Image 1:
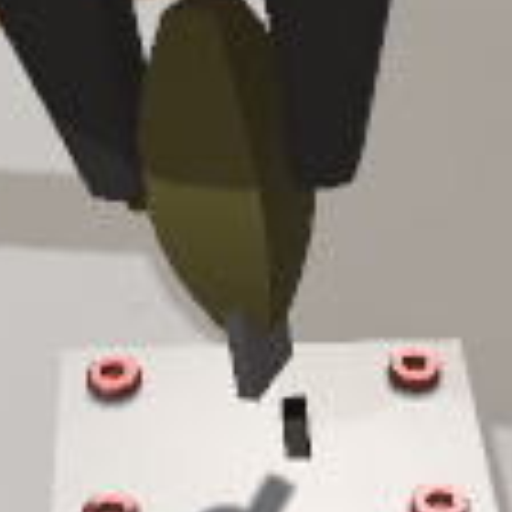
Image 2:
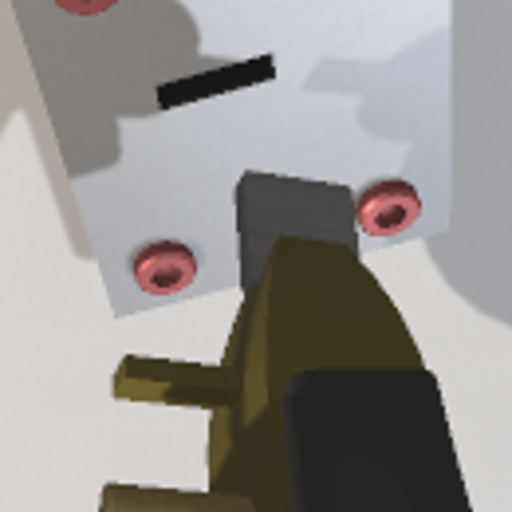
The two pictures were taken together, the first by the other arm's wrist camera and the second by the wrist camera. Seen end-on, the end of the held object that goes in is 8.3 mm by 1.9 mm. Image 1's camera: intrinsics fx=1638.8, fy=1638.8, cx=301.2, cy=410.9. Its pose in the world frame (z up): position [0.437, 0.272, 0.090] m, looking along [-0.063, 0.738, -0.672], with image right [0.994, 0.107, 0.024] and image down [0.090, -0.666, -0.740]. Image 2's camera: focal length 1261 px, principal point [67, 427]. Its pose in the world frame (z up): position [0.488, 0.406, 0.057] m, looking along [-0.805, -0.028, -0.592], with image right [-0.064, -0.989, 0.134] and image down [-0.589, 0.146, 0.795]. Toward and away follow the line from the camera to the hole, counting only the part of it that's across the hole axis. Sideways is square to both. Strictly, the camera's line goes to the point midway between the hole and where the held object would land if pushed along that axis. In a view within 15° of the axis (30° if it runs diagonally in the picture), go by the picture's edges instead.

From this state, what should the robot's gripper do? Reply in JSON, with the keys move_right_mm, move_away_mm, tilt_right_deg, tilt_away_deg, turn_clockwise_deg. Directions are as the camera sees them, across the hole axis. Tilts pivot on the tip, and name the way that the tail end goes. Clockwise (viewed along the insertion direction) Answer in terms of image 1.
{"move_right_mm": 2.9, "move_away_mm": 3.5, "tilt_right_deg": 9, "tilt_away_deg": -9, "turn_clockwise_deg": -27}

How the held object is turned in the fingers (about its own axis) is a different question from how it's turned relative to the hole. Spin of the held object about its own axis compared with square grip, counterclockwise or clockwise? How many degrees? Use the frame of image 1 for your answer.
clockwise, 13°

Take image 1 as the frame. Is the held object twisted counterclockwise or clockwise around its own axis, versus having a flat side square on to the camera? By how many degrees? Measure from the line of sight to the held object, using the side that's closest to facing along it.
clockwise, 29°
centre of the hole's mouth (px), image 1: [295, 427]
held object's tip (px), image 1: [266, 377]
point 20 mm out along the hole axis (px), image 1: [300, 263]
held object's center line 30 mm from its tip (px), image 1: [212, 70]
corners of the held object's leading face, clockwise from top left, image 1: [275, 354], [292, 356], [258, 401], [240, 399]
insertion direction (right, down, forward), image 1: [-0.02, 0.74, 0.67]
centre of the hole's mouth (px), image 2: [215, 82]
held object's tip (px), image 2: [292, 185]
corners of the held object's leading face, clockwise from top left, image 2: [245, 169], [348, 185], [338, 199], [236, 184]
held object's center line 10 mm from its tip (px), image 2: [304, 303]
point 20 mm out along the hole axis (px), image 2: [277, 274]
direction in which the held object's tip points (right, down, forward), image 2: [0.00, -0.90, 0.44]
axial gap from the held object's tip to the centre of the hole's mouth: 9 mm
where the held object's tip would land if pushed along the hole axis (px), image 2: [263, 101]
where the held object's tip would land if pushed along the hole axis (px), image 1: [265, 451]

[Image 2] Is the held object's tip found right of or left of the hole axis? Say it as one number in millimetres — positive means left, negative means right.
-3

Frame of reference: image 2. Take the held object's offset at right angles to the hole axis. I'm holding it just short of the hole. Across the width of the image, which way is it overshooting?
To the right.

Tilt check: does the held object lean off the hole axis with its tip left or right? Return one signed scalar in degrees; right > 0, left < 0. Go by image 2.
11

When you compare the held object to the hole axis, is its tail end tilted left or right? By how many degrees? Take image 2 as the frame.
left, 11°
